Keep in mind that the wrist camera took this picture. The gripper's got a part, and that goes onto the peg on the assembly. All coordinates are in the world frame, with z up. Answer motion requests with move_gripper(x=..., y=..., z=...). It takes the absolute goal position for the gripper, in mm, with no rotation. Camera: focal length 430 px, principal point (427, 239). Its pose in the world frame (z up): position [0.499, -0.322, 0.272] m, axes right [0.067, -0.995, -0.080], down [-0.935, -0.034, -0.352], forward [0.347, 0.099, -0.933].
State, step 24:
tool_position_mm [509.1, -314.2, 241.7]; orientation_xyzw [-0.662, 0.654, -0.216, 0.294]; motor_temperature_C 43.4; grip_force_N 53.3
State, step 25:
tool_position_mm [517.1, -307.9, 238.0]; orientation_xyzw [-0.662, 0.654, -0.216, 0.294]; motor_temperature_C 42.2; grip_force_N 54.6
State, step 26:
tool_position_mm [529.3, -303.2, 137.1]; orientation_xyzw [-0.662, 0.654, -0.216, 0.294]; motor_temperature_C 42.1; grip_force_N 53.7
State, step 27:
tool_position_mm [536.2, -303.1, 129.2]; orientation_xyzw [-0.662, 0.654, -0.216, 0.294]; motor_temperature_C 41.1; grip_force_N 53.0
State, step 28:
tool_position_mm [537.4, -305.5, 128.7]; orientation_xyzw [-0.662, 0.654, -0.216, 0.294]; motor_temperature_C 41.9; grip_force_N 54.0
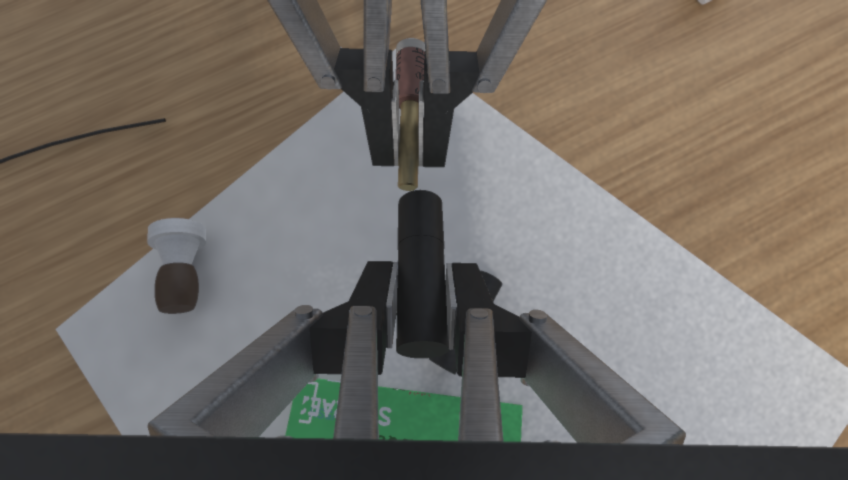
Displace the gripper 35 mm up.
move_gripper(x=537.4, y=-305.5, z=163.7)
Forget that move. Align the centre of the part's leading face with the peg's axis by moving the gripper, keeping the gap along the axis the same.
move_gripper(x=537.6, y=-300.0, z=125.0)
